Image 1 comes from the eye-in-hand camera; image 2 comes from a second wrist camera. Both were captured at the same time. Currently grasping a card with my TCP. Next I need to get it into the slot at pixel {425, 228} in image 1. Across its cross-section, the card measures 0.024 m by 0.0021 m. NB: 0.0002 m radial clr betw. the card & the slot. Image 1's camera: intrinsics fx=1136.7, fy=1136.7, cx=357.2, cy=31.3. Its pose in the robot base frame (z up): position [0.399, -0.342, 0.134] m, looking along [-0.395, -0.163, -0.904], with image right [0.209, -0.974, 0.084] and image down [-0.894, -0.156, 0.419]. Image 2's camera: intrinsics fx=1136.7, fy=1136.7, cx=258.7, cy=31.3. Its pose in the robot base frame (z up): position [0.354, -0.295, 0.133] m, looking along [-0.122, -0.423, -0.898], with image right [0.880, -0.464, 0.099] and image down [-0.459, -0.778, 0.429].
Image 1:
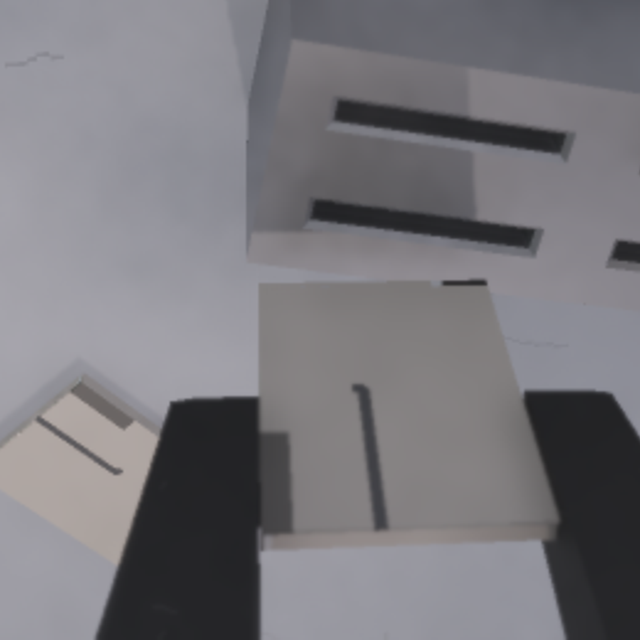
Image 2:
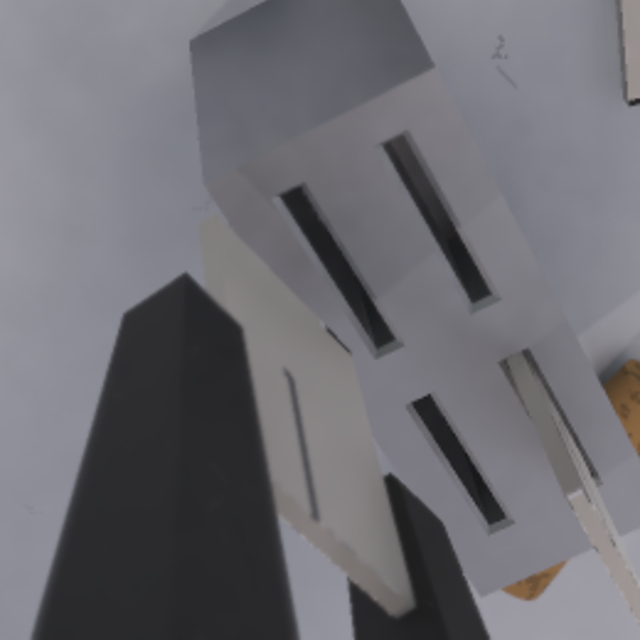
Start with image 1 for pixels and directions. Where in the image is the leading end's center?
[372, 288]
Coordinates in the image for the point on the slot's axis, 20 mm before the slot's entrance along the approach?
[455, 355]
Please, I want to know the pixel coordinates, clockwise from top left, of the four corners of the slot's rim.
[315, 203], [536, 233], [530, 252], [310, 223]
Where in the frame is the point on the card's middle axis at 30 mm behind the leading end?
[408, 517]
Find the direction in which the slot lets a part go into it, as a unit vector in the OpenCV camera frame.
[-0.08, -0.42, 0.90]
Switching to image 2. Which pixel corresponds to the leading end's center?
[277, 288]
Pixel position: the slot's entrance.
[341, 274]
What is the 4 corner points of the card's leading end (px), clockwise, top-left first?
[198, 222], [214, 211], [350, 349], [334, 359]
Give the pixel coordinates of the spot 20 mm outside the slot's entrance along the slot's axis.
[376, 407]
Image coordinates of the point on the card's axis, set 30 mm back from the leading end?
[319, 520]
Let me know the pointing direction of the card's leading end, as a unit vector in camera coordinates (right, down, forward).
[-0.10, -0.43, 0.90]
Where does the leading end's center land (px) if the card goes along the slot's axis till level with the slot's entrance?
[273, 267]
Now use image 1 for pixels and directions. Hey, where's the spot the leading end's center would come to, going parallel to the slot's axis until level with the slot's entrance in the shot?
[369, 267]
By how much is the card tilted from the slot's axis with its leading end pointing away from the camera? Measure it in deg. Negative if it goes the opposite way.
0.1
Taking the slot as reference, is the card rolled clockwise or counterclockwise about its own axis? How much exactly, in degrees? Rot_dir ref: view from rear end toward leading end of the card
Counterclockwise, 9.4 deg
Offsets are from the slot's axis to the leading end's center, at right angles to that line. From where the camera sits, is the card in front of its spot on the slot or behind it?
behind
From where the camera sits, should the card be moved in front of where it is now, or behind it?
in front
